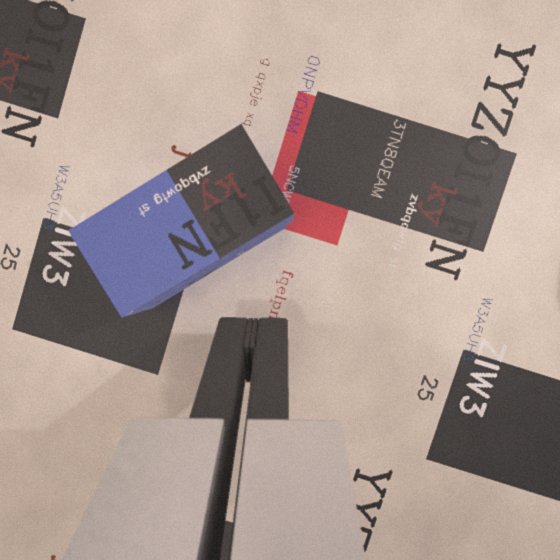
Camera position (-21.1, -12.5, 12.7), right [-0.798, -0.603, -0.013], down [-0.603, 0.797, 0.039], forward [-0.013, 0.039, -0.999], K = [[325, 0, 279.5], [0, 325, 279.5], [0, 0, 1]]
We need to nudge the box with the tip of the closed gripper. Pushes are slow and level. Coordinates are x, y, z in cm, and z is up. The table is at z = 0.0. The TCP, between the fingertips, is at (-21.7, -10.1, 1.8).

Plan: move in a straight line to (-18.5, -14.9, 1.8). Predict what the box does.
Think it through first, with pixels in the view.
The push goes from (254, 335) to (265, 165).
In the view, it goes mostly up.
The center of mass is at (191, 226). Projected to the push's height, it's at (187, 224).
The push's line passes right of the center of mass.
Pushing up, right of the center of mass, turns it counterclockwise.
Answer: It slides, and turns counterclockwise by about 35° (seen from above).

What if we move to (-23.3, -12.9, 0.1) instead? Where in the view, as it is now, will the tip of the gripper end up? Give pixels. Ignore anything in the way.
(335, 293)

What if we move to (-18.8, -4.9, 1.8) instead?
(98, 405)
